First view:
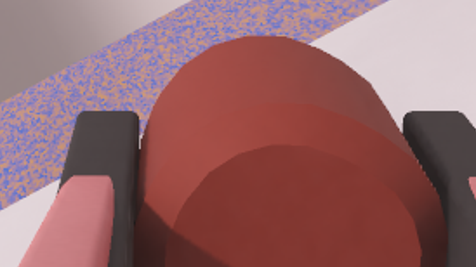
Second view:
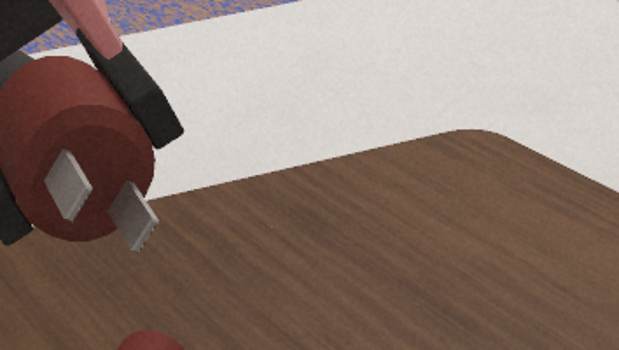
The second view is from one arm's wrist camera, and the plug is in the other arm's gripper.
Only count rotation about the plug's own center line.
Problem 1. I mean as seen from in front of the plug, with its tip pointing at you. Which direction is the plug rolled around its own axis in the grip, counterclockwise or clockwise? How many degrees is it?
counterclockwise, 29°
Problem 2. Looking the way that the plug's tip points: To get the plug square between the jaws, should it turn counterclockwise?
yes
